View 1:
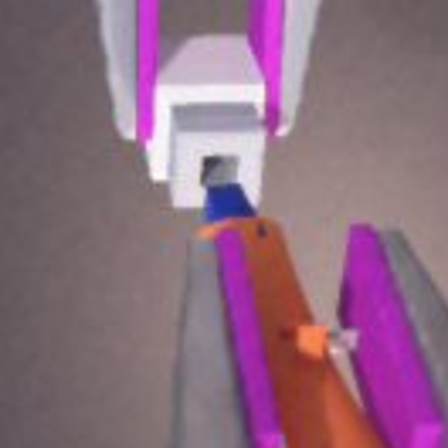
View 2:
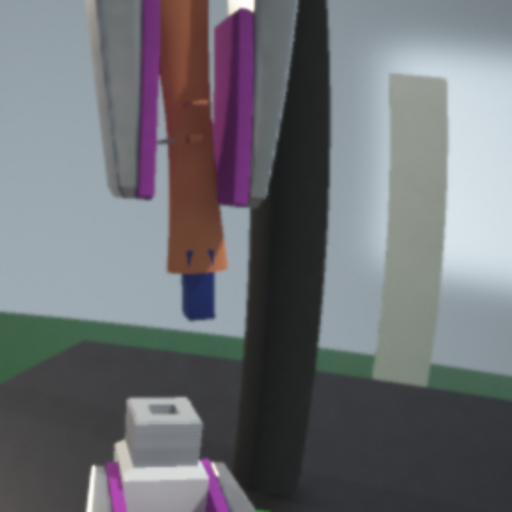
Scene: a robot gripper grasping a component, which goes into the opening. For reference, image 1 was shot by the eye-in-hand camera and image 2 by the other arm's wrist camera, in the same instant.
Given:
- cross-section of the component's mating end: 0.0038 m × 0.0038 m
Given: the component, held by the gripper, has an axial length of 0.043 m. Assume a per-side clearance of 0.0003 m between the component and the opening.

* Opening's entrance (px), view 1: [219, 171]
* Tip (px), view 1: [222, 200]
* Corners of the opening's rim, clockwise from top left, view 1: [202, 156], [239, 155], [236, 187], [199, 188]
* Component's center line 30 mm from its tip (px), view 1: [310, 395]
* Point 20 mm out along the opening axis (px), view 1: [250, 276]
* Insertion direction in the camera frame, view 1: [-0.03, -0.44, 0.90]
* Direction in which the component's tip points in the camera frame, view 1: [-0.11, -0.42, 0.90]
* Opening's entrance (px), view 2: [163, 408]
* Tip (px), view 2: [198, 316]
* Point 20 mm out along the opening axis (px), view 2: [169, 281]
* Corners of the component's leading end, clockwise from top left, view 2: [182, 314], [208, 312], [216, 319], [188, 321]
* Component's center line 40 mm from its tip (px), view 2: [178, 20]
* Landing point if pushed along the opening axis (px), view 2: [191, 426]
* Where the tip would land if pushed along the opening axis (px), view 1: [199, 120]
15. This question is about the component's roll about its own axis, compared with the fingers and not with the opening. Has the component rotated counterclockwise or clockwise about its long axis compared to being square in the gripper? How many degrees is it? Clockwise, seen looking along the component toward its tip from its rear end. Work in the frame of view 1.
Unclear from this view: probably between 4° clockwise and 25° counterclockwise. A closer look or another angle would help.
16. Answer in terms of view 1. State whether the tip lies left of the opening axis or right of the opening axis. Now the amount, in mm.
Left, 0.6 mm
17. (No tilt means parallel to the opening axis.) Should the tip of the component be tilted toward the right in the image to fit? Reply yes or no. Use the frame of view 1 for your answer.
yes
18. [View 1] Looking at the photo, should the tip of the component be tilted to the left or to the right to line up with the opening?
To the right.
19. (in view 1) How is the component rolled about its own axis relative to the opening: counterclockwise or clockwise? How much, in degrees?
Can't tell exactly from this view: somewhere between 12° clockwise and 17° counterclockwise. I'd look again from closer, or from another side.
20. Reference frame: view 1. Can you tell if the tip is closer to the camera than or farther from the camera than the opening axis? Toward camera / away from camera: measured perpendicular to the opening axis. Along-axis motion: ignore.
Closer
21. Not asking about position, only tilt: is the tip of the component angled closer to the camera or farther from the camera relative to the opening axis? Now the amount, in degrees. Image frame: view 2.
Farther, 3°
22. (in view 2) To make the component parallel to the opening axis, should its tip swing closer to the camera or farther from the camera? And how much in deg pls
Closer, 3°
